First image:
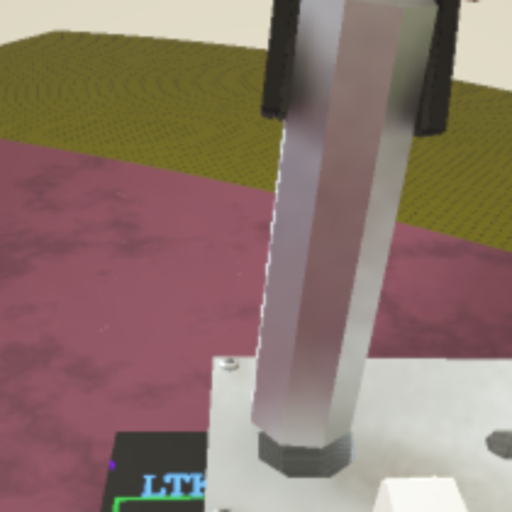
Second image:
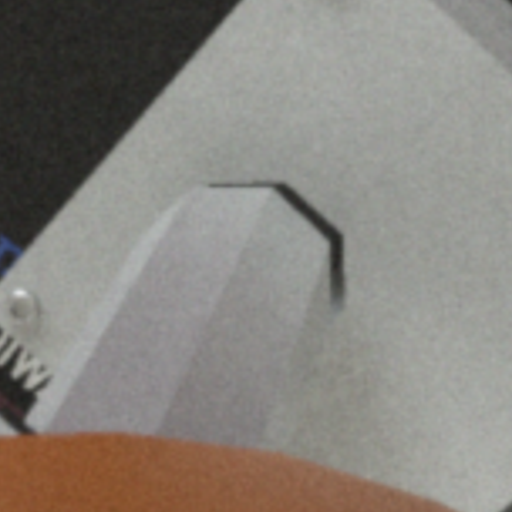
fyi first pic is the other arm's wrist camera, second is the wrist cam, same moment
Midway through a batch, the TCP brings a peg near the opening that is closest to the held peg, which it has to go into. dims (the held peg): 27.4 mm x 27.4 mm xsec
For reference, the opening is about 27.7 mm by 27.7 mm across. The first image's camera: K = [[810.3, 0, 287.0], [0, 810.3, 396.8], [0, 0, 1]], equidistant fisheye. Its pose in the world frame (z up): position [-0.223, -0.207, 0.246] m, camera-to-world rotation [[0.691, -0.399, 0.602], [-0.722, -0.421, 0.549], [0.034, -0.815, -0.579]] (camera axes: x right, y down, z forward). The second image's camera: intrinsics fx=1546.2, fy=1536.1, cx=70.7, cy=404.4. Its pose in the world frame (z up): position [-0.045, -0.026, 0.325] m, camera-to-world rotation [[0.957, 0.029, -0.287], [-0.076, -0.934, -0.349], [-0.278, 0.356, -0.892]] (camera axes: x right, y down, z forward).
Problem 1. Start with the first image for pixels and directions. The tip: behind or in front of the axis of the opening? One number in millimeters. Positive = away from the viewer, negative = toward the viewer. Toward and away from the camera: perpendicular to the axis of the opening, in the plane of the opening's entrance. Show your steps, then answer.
The first image: tip at (300, 412), opening at (306, 445)
The second image: tip at (234, 276), opening at (252, 272)
Let g be the gap along the axis, d the offset away from the first image's camera, and s the offset to the right in the first image
s ≈ -2.2 mm
In the first image it looks 9.1 mm out along the axis: 0.78 g + 0.63 d = 9.1
In the second image it looks 1.8 mm out along the axis: 0.33 g - 0.91 d + 0.27 s = 1.8
Solving: g = 10.7 mm, d = 1.2 mm
Answer: 1.2
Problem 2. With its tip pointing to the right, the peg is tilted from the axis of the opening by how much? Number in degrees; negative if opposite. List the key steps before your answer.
Tip at (300, 412)
50 mm back along its center line: (326, 255)
If it were straight, that would be at (309, 247)
The difference has a component of 17.1 px to the right
At about 4.13 px/mm, that's 17.1 / 4.13 = 4.1 mm
Its back end leans asin(4.1 / 50) = 5° that way, so its tip points to the left
Answer: -5
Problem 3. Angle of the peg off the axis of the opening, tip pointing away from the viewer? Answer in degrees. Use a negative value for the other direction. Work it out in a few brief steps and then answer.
If it were straight, the peg would be seen about 54° from end-on
It's seen about 50° from end-on
Its back end leans 54 - 50 = 4° toward the viewer, so its tip points away from the viewer
Answer: 4
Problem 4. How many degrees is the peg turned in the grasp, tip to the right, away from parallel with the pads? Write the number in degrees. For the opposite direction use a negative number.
0
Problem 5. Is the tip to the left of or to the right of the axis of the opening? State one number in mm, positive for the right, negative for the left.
-2.2
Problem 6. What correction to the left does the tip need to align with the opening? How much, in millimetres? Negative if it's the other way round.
-2.2
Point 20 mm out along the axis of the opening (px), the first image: (310, 387)
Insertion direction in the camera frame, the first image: [-0.03, 0.81, 0.58]
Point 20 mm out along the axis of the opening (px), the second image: (227, 312)
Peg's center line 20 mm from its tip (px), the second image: (208, 334)
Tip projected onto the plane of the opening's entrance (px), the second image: (247, 257)
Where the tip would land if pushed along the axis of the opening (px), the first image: (299, 442)
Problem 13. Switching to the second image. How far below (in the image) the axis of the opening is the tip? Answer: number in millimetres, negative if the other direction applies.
-2.4
